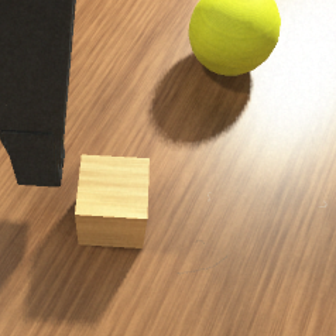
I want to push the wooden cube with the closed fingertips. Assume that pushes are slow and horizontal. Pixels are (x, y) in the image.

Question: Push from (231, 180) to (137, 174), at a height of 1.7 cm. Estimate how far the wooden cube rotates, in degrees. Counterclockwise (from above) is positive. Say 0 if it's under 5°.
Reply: 24
